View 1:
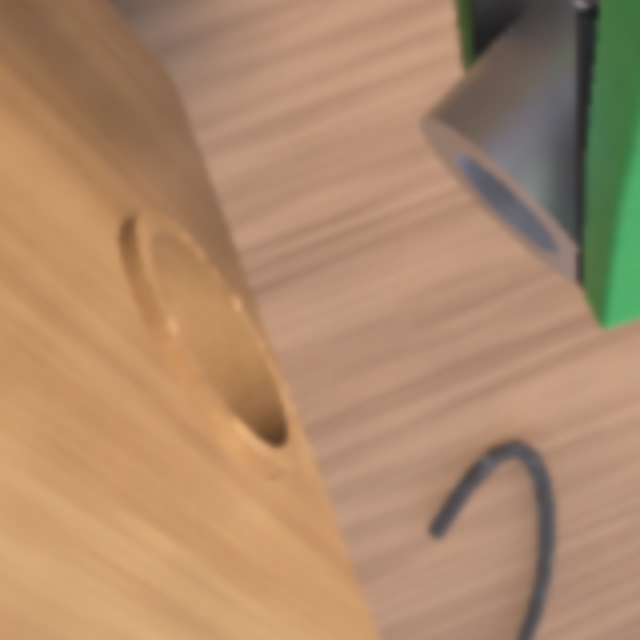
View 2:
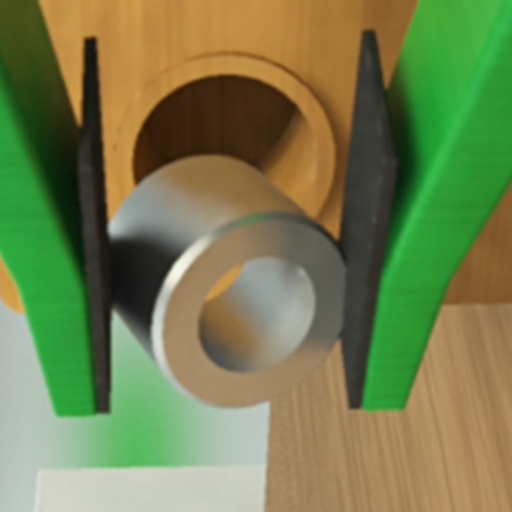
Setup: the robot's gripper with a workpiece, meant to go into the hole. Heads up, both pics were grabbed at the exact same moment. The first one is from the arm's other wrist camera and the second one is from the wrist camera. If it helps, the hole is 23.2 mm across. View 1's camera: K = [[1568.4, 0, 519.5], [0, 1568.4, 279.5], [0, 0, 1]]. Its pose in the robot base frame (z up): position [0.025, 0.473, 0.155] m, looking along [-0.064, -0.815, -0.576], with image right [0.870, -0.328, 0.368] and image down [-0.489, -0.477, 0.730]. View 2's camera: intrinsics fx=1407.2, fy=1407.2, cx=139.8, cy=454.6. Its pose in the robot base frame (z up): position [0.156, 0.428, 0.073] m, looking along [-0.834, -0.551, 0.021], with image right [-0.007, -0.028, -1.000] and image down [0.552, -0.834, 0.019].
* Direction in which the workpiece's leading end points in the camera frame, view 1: [-0.68, 0.71, -0.15]
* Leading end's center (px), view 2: (195, 251)
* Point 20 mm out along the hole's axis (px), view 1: (408, 232)
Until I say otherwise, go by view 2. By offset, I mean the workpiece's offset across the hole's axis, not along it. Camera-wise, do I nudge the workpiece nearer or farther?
farther
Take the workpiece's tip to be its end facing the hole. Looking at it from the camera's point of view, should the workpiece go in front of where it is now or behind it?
behind
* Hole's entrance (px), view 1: (221, 338)
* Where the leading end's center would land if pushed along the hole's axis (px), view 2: (189, 149)
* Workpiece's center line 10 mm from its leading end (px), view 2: (232, 291)
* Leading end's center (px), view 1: (506, 204)
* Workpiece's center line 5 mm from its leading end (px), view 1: (545, 164)
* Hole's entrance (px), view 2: (224, 164)
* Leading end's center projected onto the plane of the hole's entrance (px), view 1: (223, 364)
